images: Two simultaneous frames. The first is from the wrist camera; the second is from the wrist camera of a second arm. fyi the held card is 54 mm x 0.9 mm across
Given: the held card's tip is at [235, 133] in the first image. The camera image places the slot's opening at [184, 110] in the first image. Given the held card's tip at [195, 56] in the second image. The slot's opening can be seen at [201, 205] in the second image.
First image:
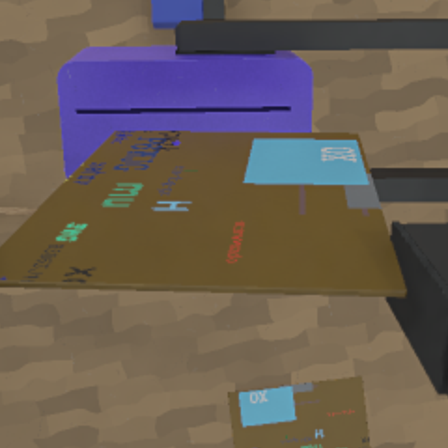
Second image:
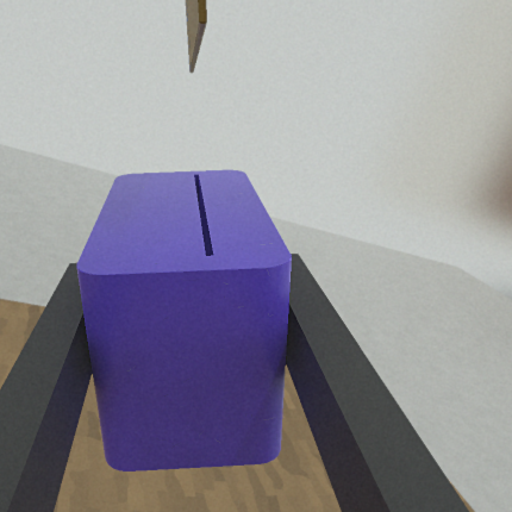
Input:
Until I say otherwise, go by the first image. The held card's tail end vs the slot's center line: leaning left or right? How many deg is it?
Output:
Left, 8 deg

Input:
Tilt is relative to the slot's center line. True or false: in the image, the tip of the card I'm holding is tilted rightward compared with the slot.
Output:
True

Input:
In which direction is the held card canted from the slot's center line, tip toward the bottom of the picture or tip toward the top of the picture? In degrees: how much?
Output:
Up, 2 deg

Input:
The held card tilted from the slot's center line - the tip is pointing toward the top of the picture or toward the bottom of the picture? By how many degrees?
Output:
Up, 2 deg

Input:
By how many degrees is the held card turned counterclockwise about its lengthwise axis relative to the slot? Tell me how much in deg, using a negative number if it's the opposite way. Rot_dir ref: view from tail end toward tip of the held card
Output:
0

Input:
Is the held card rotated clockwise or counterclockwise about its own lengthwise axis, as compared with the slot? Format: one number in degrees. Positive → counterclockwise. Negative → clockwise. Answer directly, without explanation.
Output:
0

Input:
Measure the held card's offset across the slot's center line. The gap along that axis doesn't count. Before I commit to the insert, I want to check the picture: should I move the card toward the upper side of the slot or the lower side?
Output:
Move it toward the upper side in the picture.
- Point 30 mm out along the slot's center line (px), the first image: [184, 133]
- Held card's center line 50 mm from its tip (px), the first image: [212, 200]
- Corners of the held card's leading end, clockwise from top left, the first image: [121, 130], [351, 132], [351, 136], [121, 134]
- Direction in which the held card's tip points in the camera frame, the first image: [0.07, -0.39, 0.92]
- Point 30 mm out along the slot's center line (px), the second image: [196, 38]
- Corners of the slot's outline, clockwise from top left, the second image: [194, 175], [198, 175], [213, 252], [205, 253]
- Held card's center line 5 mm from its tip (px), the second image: [193, 20]
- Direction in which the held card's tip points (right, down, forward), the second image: [0.06, 0.95, 0.32]
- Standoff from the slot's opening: 27.3 mm
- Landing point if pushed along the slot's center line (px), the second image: [200, 223]
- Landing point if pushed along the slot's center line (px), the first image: [229, 112]

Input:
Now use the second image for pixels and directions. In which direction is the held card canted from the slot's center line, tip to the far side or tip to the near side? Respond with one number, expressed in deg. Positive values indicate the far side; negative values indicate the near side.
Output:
-8

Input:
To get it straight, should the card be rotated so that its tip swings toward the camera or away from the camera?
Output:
Away from the camera
